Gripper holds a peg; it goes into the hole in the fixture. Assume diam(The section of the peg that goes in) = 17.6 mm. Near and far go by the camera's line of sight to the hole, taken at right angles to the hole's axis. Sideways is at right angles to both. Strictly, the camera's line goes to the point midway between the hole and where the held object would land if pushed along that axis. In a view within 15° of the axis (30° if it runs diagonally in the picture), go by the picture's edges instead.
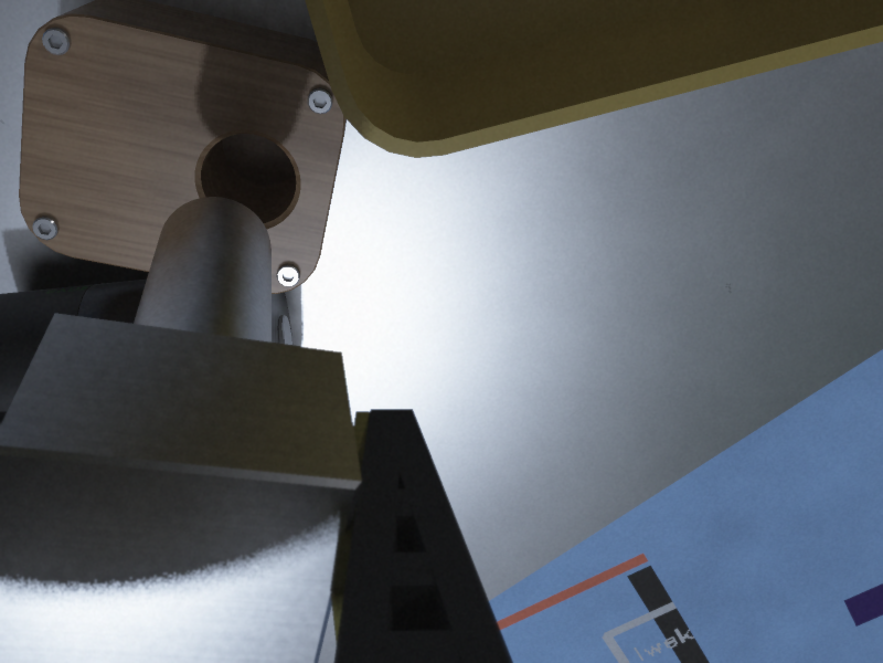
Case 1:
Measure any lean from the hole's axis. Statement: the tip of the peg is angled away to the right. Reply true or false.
false
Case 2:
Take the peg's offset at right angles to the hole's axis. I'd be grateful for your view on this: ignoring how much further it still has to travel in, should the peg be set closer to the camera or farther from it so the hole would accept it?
closer
